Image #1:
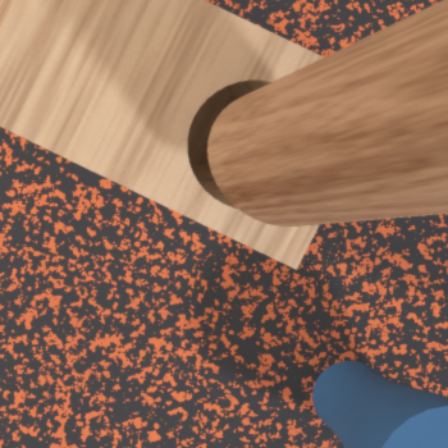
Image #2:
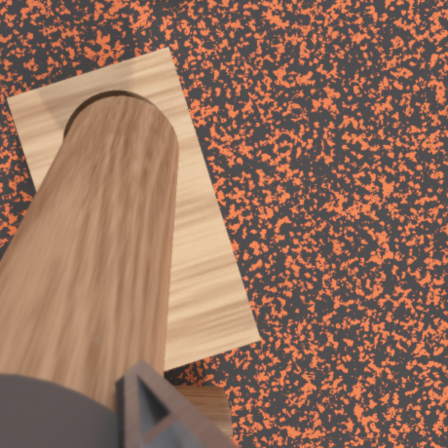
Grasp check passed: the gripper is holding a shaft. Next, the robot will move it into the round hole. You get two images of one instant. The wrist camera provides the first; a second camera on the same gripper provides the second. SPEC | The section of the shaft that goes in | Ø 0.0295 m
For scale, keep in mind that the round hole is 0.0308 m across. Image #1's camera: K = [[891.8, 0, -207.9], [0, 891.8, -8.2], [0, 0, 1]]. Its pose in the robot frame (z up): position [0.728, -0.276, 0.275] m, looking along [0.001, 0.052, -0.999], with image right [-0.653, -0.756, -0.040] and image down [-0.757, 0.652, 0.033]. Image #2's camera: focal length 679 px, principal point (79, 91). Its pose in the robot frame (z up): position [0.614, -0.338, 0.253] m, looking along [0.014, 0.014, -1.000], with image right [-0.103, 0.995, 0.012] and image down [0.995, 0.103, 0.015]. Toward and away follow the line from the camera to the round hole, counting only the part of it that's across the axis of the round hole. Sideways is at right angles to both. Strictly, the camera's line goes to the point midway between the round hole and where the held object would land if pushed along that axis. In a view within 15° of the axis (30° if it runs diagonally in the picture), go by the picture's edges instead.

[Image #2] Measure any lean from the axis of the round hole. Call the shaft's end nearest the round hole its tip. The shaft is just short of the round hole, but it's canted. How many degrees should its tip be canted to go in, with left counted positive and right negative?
+10°
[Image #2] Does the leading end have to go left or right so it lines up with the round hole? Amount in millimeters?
left, 0.4 mm
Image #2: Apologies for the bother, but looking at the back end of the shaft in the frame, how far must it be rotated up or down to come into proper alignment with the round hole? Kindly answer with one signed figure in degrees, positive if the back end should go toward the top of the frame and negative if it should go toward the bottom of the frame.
+16°
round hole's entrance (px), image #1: (254, 145)
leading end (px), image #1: (278, 157)
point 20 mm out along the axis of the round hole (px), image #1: (299, 164)
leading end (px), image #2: (122, 149)
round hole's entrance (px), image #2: (117, 145)
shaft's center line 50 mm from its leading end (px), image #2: (94, 246)
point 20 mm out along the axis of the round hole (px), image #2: (122, 152)
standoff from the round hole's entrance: 11.9 mm
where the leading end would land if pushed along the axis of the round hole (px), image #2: (119, 145)
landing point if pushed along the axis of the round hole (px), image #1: (252, 146)
